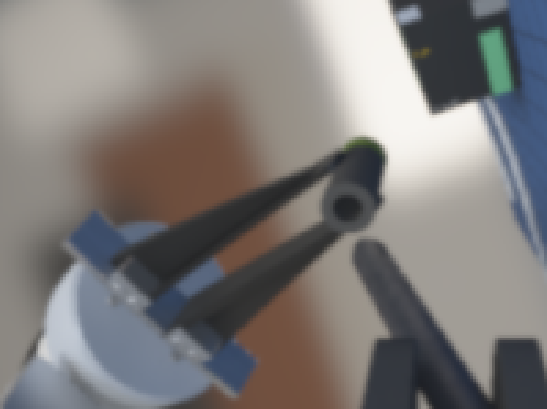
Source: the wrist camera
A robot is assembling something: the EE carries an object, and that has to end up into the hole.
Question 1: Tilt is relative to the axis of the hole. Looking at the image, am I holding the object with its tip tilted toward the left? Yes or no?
Yes

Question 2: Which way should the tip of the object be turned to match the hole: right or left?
Right

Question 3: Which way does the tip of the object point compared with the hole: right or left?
Left

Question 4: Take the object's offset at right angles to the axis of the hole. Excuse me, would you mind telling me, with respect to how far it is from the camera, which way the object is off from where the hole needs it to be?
Too near the camera

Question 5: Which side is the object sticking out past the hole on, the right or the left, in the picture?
right

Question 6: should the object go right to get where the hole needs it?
no

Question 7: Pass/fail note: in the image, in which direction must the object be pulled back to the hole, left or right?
Left

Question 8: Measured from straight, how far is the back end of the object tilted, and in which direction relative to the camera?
11°, toward the camera

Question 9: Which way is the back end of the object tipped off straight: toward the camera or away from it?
The back end is tipped toward the camera.
